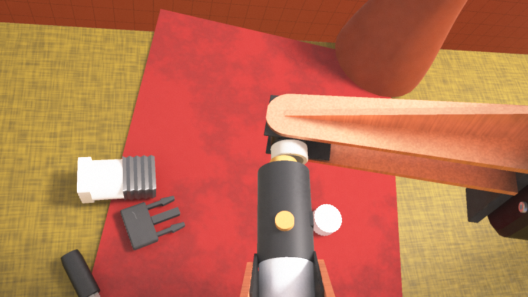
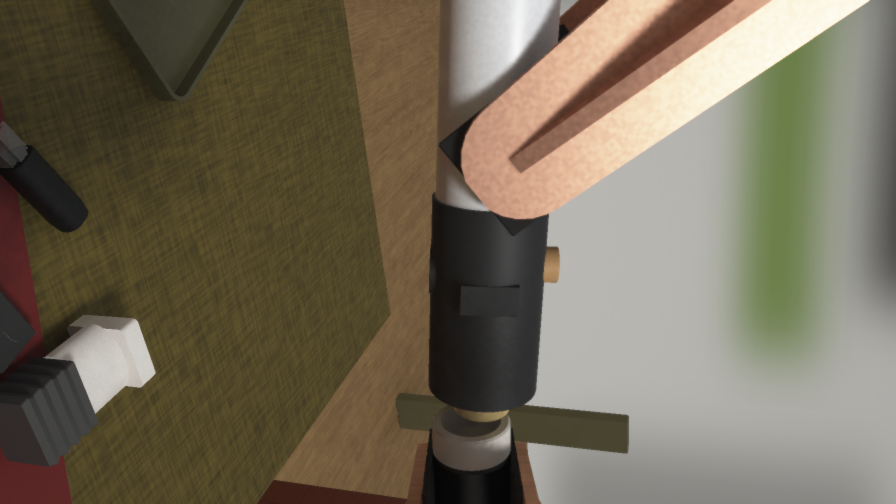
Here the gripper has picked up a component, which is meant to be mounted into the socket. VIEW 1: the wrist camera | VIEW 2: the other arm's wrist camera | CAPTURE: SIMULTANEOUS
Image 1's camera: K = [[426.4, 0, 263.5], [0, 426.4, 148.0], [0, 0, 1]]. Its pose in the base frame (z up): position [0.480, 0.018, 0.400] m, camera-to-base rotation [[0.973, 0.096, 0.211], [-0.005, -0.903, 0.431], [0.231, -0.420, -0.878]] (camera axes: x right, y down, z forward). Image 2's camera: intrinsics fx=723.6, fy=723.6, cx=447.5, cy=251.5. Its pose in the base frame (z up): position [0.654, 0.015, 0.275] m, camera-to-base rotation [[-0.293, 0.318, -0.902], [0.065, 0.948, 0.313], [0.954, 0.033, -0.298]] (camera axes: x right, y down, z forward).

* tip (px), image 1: x=283, y=161
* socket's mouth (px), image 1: x=289, y=161
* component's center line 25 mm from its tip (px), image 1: x=284, y=216
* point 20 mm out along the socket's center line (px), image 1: x=291, y=204
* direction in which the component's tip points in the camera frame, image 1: [0.00, -0.86, 0.51]
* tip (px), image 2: x=481, y=407
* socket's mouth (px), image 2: x=471, y=420
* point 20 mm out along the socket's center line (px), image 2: x=469, y=330
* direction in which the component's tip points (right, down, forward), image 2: [-0.03, 0.95, 0.32]
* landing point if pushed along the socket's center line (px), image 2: x=481, y=412
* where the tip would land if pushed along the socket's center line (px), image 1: x=283, y=159

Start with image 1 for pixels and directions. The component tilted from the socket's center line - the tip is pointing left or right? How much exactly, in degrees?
1° right

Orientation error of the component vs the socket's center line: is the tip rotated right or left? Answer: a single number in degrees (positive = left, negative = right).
-1

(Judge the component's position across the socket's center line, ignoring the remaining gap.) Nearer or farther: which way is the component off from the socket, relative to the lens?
Nearer

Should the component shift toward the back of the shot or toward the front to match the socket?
Toward the back

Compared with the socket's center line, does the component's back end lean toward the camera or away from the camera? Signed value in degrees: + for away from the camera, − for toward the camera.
-3

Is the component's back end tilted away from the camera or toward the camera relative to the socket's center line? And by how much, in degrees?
3° toward

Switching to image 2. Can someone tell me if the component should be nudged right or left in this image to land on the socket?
It should be nudged left.

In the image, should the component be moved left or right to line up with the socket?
Left
